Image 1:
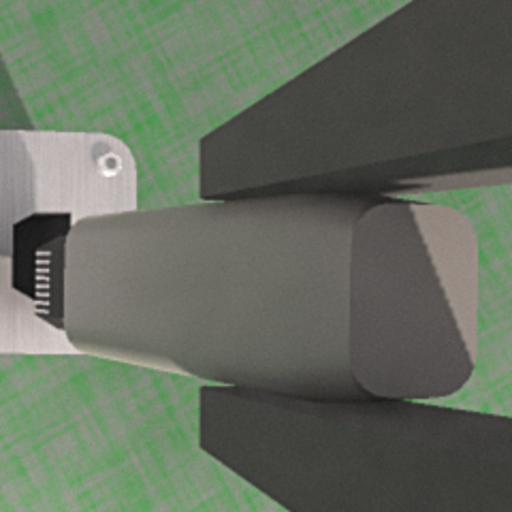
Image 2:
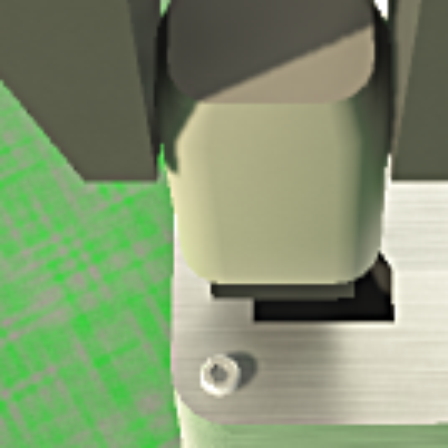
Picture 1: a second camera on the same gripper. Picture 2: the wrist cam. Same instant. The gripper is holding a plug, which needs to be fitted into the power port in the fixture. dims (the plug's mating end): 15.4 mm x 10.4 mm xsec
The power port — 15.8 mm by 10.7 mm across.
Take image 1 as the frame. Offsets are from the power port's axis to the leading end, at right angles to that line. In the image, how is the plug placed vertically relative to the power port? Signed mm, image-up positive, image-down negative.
-4.5 mm
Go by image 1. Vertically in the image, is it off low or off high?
Low
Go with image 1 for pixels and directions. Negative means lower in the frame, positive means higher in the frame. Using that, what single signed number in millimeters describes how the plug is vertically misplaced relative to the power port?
-4.5 mm
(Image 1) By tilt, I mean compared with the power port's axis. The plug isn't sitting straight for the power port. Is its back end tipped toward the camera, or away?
Away
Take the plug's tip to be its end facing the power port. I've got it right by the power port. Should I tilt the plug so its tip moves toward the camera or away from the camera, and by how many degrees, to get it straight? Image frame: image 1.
Tip away from the camera, 3°
